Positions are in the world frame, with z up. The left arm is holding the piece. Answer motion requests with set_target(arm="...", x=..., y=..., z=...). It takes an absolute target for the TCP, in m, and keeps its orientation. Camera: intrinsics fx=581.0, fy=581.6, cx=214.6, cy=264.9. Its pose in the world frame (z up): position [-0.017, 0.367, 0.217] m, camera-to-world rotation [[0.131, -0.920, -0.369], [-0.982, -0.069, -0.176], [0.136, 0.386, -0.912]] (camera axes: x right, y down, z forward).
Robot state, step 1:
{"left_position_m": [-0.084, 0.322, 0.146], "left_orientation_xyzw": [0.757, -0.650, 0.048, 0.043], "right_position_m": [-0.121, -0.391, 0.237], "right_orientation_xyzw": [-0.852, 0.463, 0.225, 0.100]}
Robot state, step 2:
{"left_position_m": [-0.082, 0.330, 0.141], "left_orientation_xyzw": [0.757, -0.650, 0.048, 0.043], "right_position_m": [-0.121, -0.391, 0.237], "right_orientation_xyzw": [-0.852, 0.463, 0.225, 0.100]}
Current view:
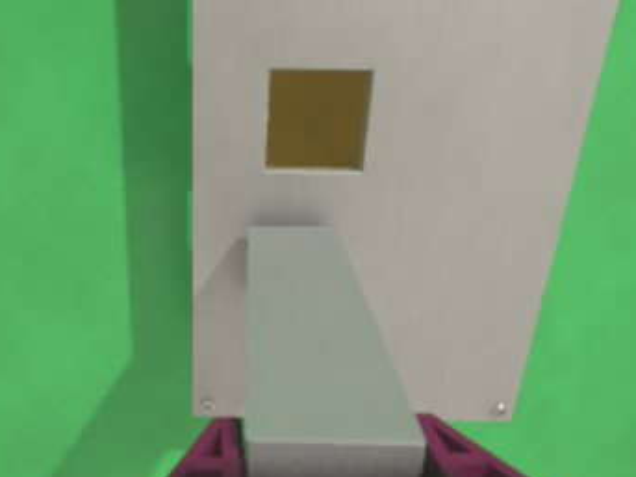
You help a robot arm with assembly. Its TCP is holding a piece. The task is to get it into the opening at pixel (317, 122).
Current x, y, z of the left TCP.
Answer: [-0.082, 0.330, 0.141]
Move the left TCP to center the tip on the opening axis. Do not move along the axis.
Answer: set_target(arm="left", x=-0.039, y=0.330, z=0.142)
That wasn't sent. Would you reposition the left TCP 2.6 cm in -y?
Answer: set_target(arm="left", x=-0.082, y=0.304, z=0.141)
